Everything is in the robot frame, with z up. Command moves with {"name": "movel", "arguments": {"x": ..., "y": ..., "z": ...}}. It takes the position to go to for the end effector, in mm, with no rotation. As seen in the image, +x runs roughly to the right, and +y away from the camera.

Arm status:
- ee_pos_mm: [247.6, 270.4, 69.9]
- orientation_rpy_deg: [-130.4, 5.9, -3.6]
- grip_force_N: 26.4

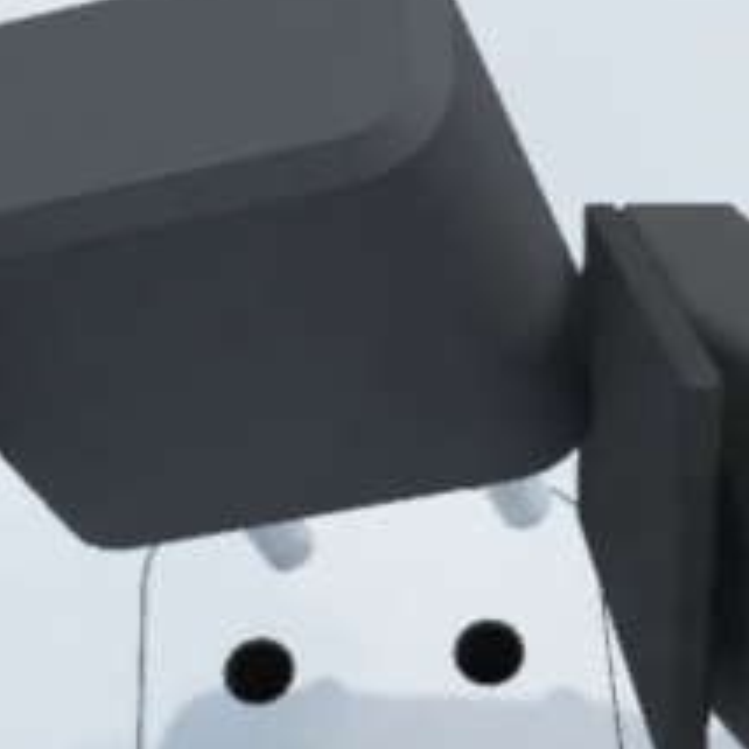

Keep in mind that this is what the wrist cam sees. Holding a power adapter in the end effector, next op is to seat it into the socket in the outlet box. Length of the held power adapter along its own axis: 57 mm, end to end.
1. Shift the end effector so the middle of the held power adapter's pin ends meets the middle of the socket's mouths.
{"name": "movel", "arguments": {"x": 243.5, "y": 267.9, "z": 52.8}}
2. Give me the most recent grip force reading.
26.4 N
